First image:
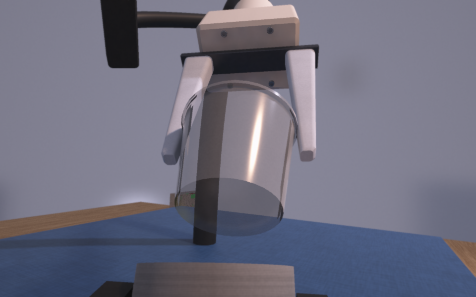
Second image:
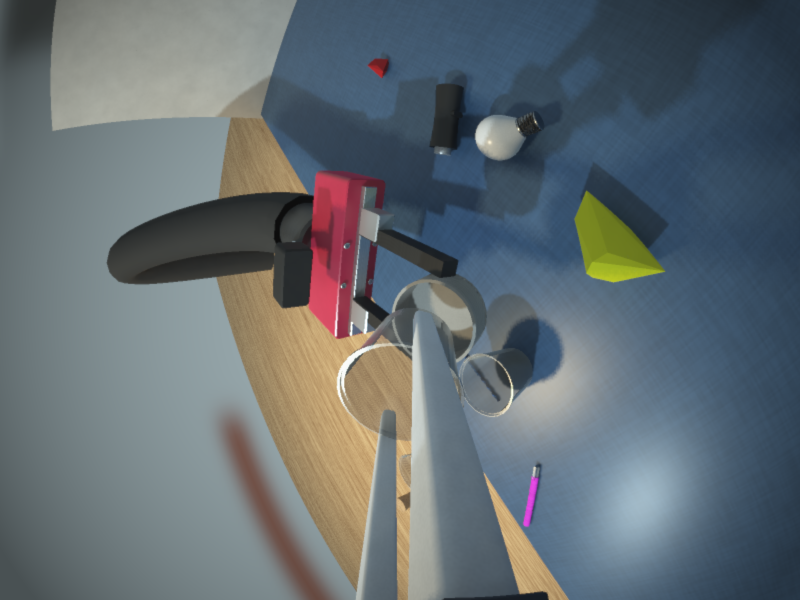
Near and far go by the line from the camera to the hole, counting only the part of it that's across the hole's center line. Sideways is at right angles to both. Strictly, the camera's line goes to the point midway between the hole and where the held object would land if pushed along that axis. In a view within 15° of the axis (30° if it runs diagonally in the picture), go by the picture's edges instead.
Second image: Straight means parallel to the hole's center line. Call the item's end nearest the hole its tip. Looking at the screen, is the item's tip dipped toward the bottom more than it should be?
No

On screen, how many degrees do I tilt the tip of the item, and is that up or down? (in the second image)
18°, down

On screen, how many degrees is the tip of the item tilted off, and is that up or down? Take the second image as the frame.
18°, up

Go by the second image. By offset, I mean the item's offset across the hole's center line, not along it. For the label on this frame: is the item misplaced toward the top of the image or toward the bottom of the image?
Bottom

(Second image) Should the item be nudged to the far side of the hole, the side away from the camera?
No

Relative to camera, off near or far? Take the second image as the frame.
Far

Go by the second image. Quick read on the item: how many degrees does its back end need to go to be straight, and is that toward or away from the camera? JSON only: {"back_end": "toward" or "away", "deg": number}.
{"back_end": "away", "deg": 7}
